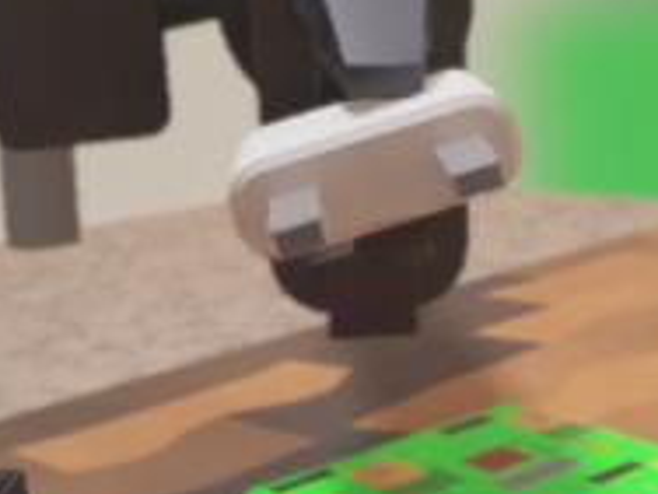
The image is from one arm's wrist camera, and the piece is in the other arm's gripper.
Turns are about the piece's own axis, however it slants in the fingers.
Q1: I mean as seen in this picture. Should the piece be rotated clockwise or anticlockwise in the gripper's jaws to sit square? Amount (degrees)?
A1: 15° clockwise
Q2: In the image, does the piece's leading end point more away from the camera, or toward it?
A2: toward
